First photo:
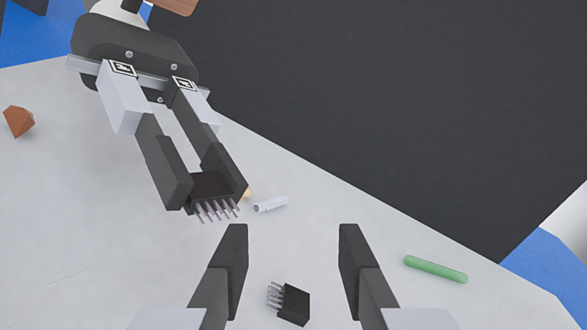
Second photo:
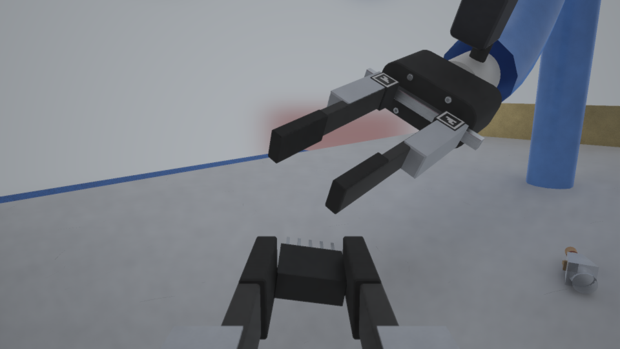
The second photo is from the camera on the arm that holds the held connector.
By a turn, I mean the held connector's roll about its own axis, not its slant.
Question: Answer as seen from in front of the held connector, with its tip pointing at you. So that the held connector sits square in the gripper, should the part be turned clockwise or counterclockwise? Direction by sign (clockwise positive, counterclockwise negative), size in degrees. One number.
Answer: 9
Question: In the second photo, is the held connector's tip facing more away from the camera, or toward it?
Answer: away
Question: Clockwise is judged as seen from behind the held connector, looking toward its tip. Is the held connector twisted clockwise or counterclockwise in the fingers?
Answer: clockwise
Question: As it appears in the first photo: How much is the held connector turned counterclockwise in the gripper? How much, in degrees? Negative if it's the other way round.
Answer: 9
